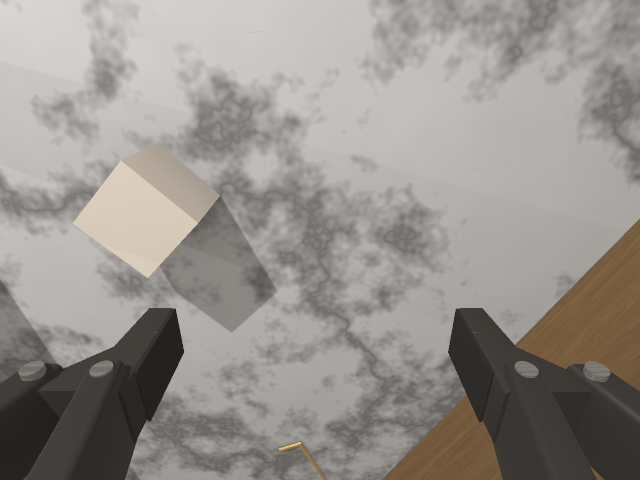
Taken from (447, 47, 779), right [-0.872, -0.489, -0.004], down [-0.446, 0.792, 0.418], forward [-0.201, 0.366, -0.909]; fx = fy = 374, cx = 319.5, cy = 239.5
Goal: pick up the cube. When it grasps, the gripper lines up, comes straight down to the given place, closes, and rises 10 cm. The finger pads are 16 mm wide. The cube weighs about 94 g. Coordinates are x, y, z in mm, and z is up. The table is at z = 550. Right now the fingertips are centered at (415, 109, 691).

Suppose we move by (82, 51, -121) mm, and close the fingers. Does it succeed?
Yes

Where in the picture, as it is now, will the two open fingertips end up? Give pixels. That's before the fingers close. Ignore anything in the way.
(89, 206) and (222, 206)

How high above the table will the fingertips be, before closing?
20 mm
